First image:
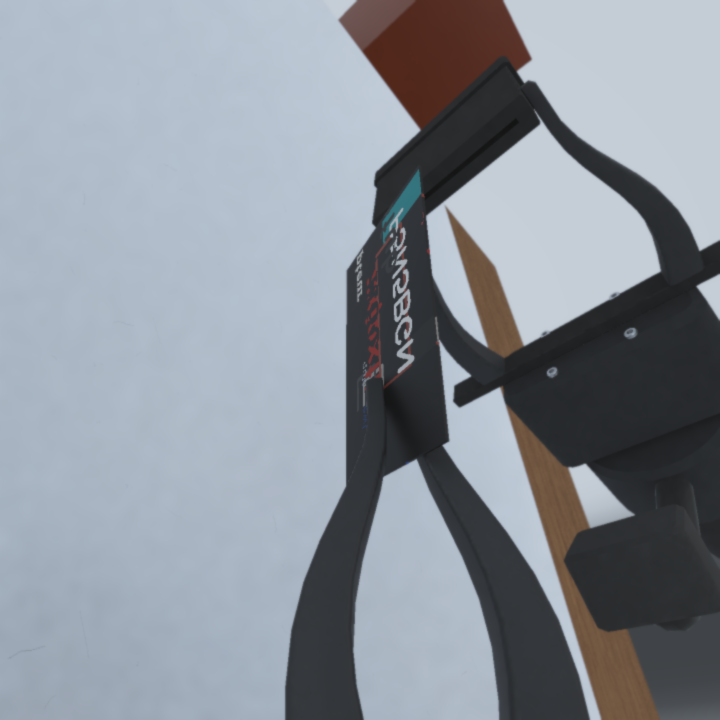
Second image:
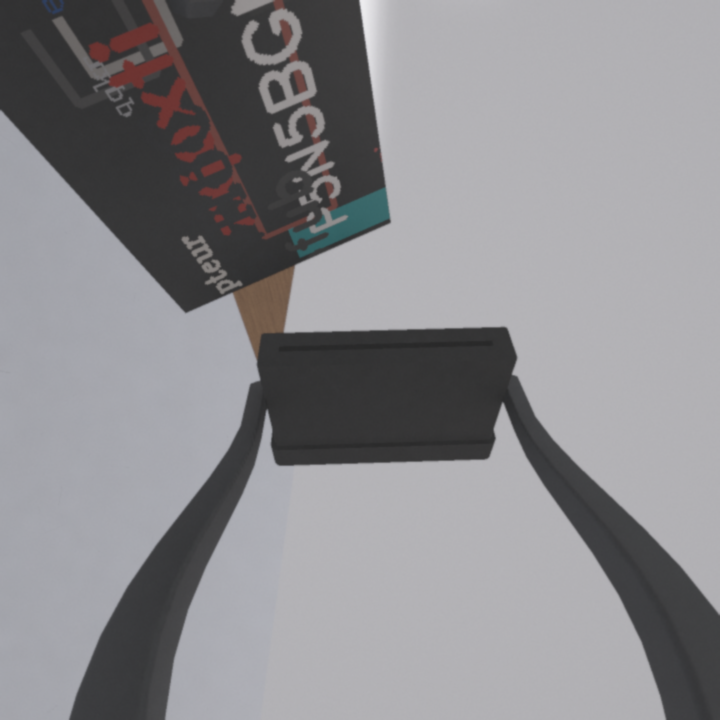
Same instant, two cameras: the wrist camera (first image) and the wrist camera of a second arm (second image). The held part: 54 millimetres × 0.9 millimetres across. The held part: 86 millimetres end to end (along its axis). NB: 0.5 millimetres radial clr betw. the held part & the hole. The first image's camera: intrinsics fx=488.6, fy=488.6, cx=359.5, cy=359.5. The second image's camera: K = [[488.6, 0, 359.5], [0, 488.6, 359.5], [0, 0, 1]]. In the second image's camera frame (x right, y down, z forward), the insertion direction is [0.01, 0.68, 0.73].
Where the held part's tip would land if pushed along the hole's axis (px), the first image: (381, 200)
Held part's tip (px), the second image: (289, 266)
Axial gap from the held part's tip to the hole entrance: 18.2 mm

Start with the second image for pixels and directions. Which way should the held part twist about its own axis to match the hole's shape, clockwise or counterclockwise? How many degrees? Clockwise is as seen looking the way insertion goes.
Clockwise, 20°

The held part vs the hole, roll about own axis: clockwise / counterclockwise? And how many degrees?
Counterclockwise, 20°
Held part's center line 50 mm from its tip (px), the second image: (195, 67)
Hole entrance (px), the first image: (449, 177)

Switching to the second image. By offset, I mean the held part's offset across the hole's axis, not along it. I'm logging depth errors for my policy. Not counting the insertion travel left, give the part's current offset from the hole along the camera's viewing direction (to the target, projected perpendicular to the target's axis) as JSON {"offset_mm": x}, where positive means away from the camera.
{"offset_mm": 10.5}
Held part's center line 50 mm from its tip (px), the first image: (384, 351)
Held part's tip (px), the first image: (378, 224)
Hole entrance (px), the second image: (386, 346)
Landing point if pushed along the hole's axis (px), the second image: (296, 322)

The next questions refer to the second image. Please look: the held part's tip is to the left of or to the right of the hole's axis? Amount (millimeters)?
Left, 23.1 mm

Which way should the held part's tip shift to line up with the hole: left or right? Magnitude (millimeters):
Right, 23.1 mm
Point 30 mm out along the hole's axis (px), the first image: (453, 217)

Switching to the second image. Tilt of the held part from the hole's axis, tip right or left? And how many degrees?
Right, 9°

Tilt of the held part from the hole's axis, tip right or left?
Right

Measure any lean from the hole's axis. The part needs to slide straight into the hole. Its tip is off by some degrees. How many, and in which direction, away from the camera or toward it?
16 degrees, away from the camera.

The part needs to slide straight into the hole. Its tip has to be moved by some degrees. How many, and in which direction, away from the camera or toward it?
16 degrees, toward the camera.

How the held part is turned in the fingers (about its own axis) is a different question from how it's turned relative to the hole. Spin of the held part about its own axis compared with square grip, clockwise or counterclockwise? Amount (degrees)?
Clockwise, 26°
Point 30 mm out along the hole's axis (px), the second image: (390, 246)

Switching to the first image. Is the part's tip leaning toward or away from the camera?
It's leaning toward the camera.
